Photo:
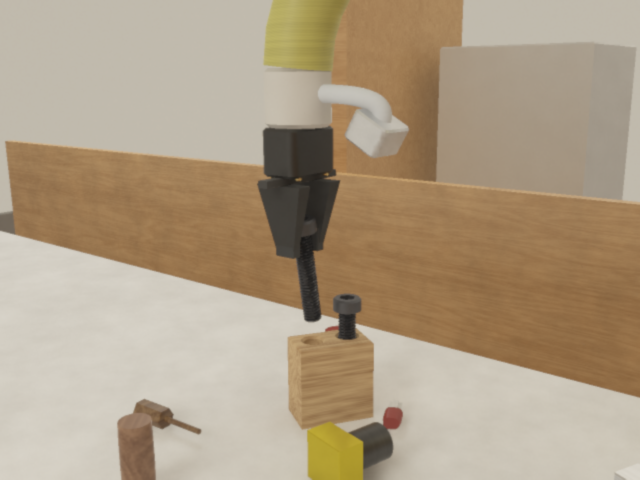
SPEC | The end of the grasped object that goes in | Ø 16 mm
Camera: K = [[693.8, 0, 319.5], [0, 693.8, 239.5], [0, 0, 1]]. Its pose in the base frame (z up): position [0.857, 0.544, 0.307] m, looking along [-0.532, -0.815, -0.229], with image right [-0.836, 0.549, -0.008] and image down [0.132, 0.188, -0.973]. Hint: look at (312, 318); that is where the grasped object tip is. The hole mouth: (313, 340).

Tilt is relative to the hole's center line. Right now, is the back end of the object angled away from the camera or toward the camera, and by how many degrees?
Toward the camera, 7.6 degrees
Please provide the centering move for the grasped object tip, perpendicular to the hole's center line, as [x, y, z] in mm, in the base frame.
[0.6, 0.9, 0.0]
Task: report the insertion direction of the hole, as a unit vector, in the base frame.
[0.00, 0.00, -1.00]
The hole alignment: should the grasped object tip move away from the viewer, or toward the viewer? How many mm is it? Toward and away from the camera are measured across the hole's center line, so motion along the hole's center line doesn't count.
Can't tell exactly from this view: somewhere between 3.0 mm toward and 8.0 mm away. I'd look again from closer, or from another side.
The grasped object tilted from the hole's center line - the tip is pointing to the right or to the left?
right
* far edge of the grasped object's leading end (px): (312, 314)
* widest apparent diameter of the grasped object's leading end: 17 px
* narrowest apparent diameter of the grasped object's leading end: 8 px
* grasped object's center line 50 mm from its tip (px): (306, 265)
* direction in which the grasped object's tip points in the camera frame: [0.11, 0.93, 0.36]
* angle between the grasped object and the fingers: 9.6°
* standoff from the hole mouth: 19.3 mm
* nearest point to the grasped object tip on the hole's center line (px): (312, 319)
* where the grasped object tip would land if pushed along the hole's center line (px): (313, 339)
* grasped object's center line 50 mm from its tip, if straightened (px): (312, 262)
